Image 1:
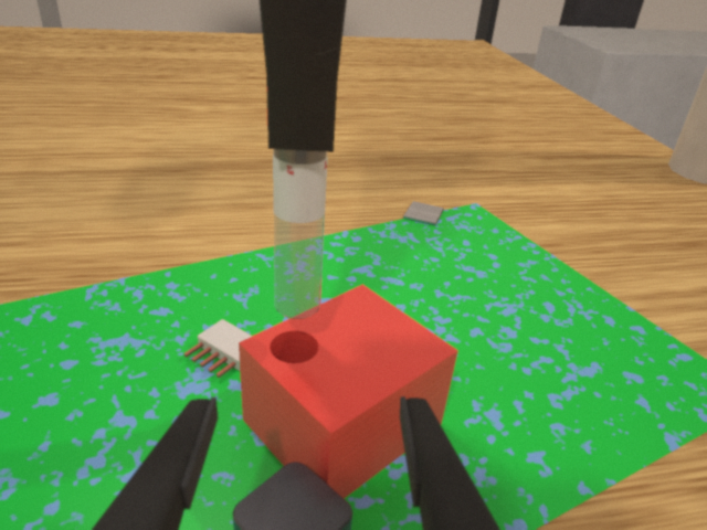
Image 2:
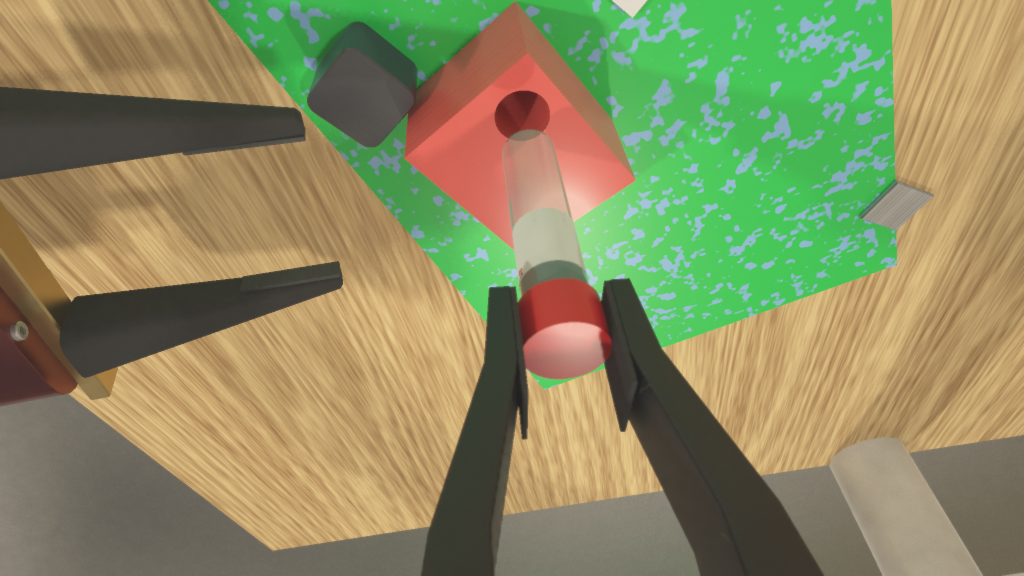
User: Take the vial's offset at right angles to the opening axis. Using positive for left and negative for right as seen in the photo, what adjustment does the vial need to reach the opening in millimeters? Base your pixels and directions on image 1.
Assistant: +0.9 mm
